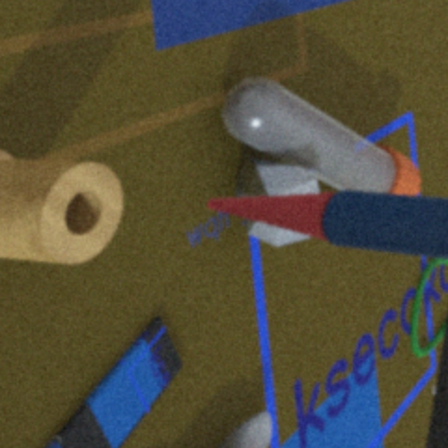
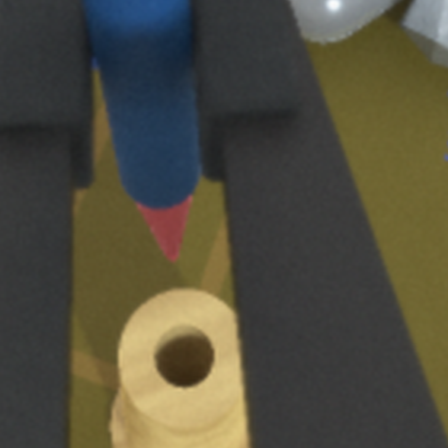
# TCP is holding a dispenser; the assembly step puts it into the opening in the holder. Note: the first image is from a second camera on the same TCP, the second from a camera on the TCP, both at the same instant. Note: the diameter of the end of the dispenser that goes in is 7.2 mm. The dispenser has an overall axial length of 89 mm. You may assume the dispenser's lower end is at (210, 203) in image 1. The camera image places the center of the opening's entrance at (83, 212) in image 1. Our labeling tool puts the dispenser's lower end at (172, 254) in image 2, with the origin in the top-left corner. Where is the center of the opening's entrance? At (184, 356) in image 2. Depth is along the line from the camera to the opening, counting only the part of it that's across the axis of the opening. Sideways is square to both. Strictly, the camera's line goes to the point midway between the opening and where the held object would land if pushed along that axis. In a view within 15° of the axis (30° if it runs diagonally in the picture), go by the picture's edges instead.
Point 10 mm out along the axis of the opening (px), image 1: (128, 215)
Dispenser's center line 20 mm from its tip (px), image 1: (305, 213)
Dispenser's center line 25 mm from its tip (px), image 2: (161, 175)
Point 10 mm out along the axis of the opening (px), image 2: (184, 327)
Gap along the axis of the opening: 26.2 mm
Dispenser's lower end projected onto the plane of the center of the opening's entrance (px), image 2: (173, 337)
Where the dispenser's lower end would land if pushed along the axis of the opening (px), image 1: (90, 197)

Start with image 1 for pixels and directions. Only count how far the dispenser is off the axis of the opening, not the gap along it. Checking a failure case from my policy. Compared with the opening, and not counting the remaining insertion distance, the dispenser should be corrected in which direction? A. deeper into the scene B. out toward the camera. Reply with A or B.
B

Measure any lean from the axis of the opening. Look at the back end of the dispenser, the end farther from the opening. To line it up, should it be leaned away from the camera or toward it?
Away

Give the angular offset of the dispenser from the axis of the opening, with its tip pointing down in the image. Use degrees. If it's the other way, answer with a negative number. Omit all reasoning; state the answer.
-1.9

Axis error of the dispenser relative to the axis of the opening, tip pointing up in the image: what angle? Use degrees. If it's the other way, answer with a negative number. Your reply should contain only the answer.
1.9

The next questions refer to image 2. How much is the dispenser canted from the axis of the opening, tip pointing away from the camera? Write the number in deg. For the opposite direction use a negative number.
5.0

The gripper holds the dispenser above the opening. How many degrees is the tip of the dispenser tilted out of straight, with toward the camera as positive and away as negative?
-5.0°

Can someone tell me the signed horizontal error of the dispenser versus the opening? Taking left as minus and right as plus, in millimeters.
-1.3 mm

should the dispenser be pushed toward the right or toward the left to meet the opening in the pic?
toward the right
